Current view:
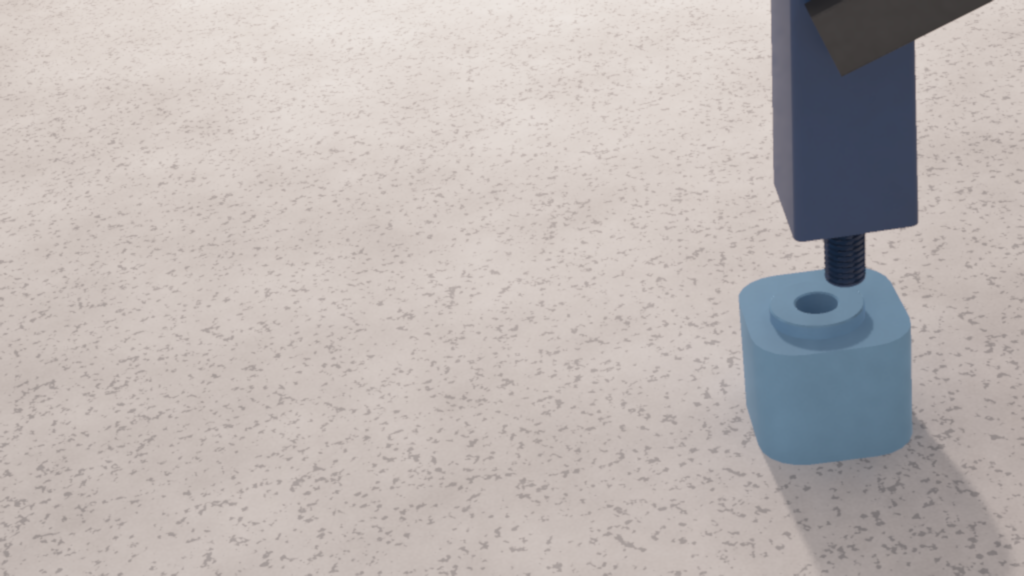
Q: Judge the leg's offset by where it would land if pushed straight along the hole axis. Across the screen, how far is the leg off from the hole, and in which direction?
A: 7 mm to the right
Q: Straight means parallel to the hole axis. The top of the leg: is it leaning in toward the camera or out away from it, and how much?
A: In toward the camera, 7 degrees
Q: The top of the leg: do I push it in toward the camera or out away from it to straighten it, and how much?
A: Out away from the camera, 7 degrees
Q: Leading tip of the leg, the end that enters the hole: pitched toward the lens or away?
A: Away
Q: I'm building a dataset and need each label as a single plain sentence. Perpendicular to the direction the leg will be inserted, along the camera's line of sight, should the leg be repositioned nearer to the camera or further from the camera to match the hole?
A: It should be repositioned further from the camera.
